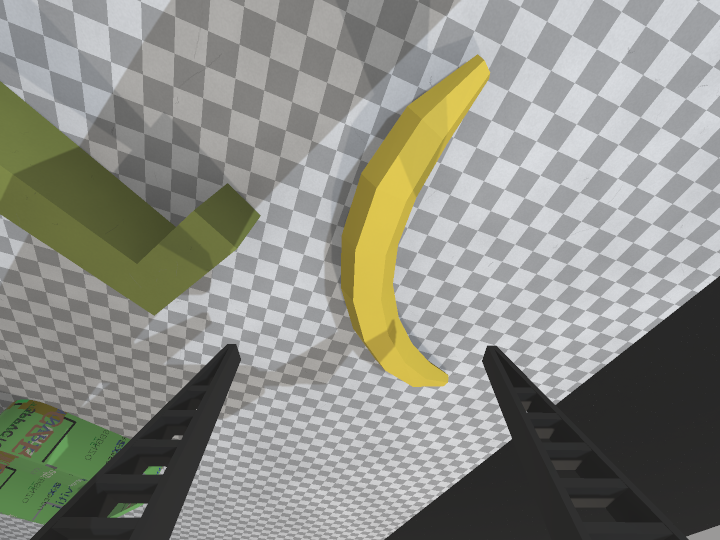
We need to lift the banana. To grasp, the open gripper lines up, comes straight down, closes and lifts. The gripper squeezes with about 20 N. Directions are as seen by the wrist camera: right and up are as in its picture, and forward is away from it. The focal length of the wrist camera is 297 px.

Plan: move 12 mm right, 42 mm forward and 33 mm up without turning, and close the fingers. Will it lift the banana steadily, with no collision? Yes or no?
Yes

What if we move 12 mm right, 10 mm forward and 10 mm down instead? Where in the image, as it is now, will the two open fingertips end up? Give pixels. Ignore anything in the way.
[276, 369] and [502, 371]

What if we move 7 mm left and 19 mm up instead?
[221, 302] and [467, 304]

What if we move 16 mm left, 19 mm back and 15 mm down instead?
[166, 414] and [460, 416]
